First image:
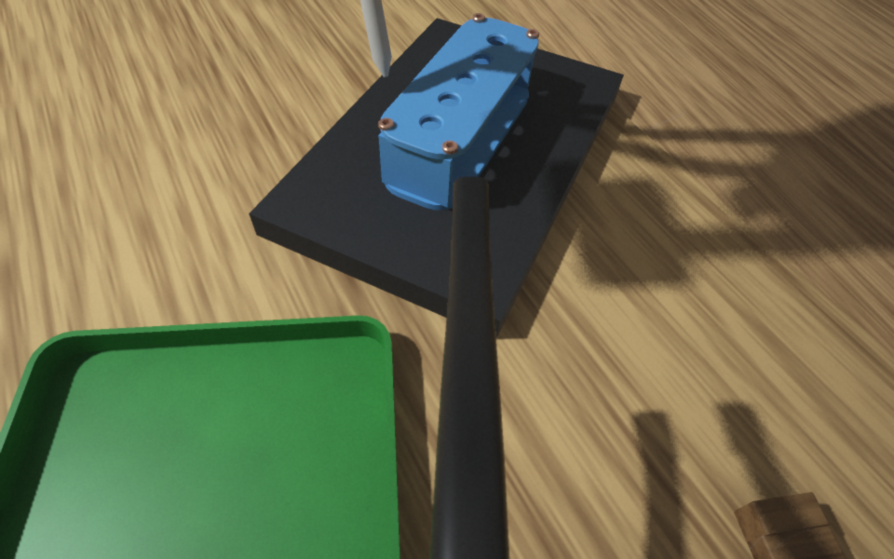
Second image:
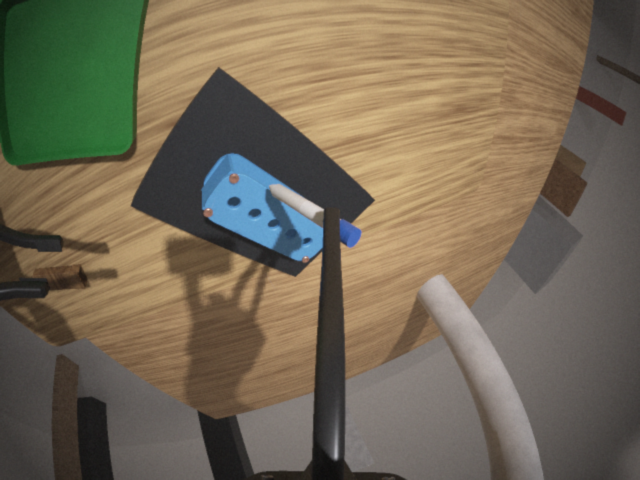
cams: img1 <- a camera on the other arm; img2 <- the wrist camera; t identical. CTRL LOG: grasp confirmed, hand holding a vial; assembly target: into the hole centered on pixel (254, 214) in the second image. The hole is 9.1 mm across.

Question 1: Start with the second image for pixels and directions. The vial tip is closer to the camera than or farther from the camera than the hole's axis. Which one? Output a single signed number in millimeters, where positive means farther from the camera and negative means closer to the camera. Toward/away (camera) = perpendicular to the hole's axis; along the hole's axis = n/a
-23.2
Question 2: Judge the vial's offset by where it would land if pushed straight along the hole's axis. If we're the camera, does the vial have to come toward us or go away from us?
away from us
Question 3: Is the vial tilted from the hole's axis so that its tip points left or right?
left
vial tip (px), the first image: (385,76)
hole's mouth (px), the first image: (449,98)
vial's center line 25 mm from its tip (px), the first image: (373,13)
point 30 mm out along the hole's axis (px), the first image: (453,35)
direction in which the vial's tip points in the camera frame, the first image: [0.14, 0.81, 0.57]
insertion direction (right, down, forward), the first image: [-0.04, 0.58, 0.81]
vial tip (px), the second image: (270,186)
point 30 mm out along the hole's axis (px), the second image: (263,243)
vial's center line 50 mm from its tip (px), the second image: (326,221)
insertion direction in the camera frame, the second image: [-0.36, -0.65, 0.67]
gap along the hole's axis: 8.8 mm
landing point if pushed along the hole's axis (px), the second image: (267,179)
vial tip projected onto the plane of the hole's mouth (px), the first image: (386,93)
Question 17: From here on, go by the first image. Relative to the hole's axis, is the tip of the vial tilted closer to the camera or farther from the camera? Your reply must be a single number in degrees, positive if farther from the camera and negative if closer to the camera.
-20
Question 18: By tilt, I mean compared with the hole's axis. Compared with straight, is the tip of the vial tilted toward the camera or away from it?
The tip is tilted 20° toward the camera.
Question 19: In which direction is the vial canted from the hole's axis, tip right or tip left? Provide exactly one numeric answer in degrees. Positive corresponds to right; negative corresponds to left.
10
